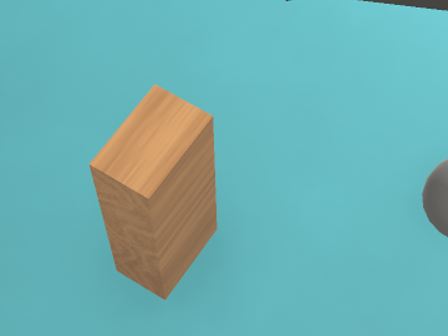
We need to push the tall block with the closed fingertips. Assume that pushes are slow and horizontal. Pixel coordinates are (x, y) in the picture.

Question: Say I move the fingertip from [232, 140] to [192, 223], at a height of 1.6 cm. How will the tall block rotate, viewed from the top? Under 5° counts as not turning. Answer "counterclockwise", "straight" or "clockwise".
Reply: clockwise
